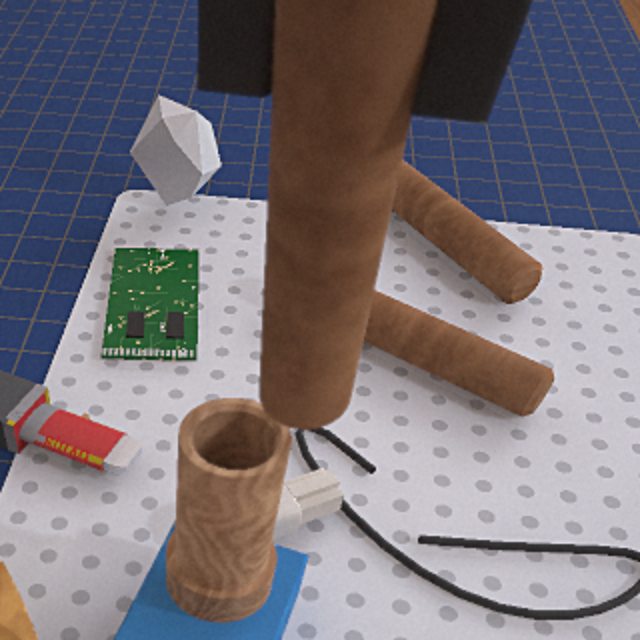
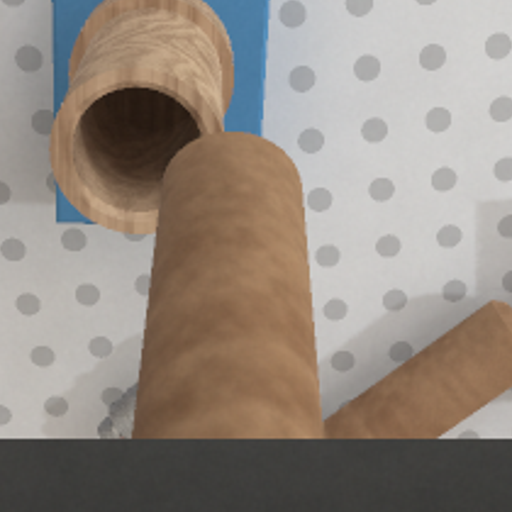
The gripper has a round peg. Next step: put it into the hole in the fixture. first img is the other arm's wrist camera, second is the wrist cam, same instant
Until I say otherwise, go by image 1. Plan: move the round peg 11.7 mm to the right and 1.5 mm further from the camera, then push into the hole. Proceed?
Not yet. That move goes the wrong way. Tilt the round peg's rear end 3° to the right and 11° further from the camera, pivoting on its tip. Shift the round peg 11.7 mm to the left and 1.5 mm further from the camera. Then push it straight in.
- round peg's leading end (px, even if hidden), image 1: (303, 399)
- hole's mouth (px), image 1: (234, 435)
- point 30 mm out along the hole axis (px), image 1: (250, 300)
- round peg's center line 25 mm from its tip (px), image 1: (317, 292)
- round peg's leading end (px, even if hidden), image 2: (232, 184)
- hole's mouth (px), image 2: (137, 153)
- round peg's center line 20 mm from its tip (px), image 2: (230, 288)
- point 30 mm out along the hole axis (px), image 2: (119, 248)
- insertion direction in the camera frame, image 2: [-0.03, -0.40, 0.92]
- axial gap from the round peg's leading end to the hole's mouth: 12.3 mm
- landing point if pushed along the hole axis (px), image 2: (230, 150)
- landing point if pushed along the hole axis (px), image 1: (293, 448)
